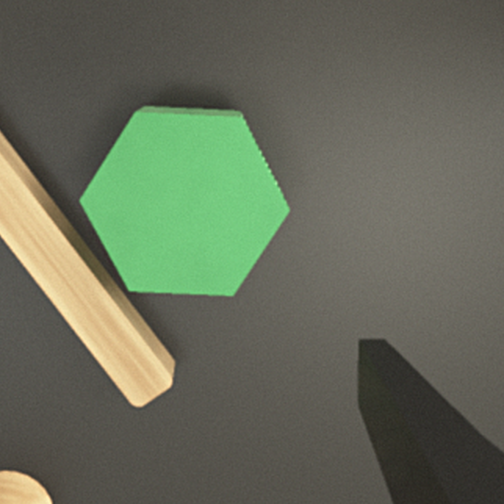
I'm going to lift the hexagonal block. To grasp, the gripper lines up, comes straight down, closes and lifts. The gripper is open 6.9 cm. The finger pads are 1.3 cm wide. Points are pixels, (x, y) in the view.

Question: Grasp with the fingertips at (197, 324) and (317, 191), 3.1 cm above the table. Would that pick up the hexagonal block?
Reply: No
